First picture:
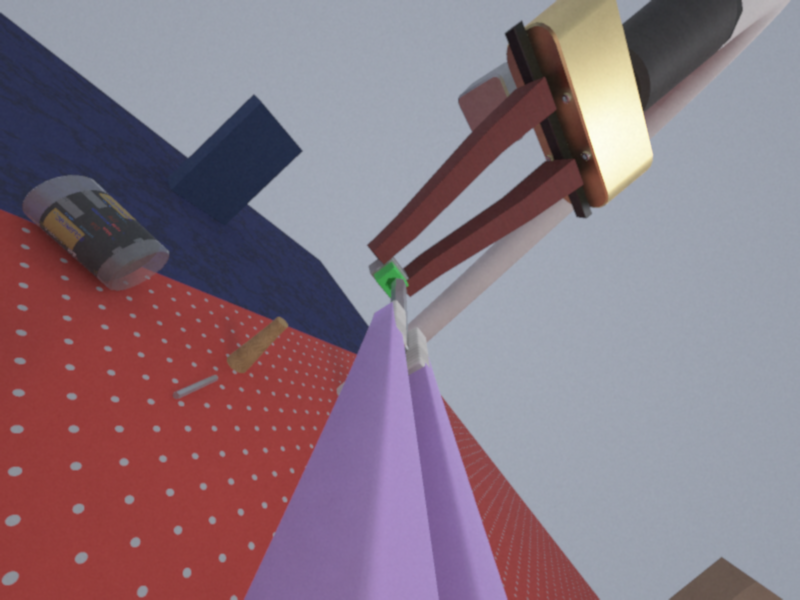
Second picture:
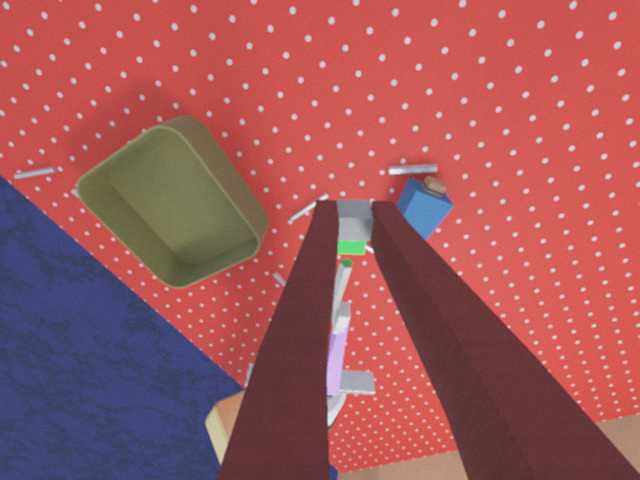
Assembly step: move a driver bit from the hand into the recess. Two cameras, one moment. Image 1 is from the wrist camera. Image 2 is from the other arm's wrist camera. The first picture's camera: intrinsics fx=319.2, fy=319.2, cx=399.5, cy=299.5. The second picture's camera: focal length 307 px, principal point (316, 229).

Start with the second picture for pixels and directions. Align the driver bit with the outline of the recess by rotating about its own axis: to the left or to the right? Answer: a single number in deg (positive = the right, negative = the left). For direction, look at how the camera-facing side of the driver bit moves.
-12
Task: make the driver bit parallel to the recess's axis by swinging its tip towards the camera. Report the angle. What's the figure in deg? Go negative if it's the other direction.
-6
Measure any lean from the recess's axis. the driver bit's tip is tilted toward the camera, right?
yes
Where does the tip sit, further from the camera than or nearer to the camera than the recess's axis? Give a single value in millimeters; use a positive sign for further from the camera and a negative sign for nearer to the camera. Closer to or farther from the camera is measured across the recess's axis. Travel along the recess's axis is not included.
-3.7
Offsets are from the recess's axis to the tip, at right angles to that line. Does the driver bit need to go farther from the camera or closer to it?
Farther from the camera, by 3.7 mm.
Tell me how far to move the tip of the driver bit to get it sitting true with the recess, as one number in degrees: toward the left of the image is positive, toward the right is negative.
7°
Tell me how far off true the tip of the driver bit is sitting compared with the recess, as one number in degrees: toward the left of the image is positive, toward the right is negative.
-7°
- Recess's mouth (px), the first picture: (392, 283)
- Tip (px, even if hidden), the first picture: (398, 284)
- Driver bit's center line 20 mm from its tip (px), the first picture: (398, 300)
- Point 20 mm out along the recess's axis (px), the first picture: (398, 299)
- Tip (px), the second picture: (346, 262)
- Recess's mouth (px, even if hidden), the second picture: (349, 246)
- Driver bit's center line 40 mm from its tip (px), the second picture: (334, 303)
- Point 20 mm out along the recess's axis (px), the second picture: (346, 273)
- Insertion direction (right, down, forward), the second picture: [0.01, -0.79, -0.61]
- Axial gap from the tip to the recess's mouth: 8.1 mm
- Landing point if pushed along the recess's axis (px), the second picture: (348, 251)
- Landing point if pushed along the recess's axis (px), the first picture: (396, 278)
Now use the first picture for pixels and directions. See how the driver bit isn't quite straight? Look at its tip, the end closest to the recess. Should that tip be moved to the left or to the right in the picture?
Left
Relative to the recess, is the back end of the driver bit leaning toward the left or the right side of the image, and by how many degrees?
Toward the left side, 9 degrees
